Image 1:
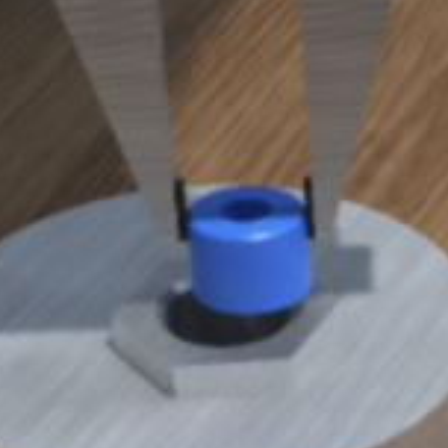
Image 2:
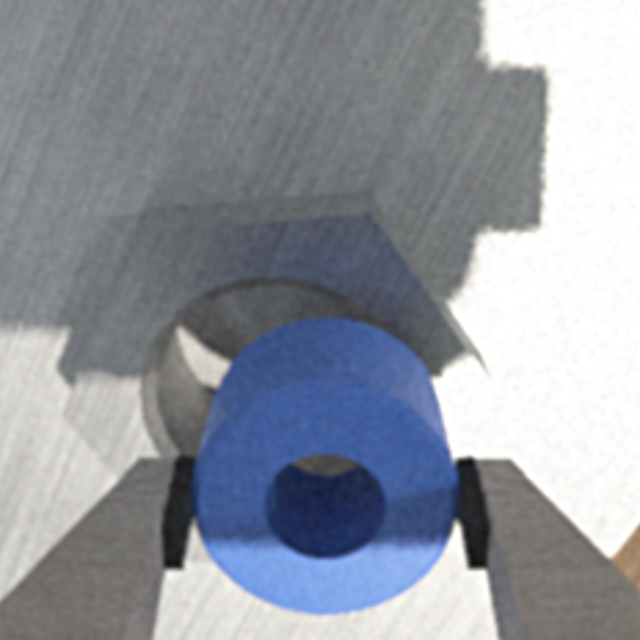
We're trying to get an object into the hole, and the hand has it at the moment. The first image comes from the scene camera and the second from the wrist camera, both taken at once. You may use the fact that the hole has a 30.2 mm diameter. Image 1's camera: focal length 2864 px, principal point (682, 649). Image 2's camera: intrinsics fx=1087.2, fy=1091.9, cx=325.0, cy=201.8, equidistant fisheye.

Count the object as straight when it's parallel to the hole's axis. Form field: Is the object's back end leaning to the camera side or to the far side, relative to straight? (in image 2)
The back end leans 4° to the camera side.

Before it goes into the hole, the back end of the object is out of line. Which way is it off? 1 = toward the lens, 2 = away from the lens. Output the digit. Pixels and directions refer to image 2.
1

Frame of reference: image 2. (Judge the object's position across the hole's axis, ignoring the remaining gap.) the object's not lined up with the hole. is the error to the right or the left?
to the right

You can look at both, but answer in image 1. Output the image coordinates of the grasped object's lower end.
(252, 285)

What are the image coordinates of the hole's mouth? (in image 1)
(226, 308)

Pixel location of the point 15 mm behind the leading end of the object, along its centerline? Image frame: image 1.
(247, 228)

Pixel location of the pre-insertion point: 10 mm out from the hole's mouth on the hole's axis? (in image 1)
(223, 272)

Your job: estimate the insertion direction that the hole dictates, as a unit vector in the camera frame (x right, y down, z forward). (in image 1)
[-0.02, 0.77, 0.64]

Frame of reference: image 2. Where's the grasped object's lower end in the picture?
(326, 428)

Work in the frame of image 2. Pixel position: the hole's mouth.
(274, 403)

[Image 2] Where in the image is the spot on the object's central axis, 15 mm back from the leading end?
(325, 486)

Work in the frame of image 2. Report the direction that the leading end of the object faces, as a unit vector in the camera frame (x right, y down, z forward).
[0.01, -0.22, 0.98]

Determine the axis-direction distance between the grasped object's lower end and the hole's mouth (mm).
6.2 mm

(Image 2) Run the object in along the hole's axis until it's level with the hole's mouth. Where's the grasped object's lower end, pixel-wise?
(326, 404)

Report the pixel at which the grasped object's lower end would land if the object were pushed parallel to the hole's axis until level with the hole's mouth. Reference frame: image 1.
(254, 307)
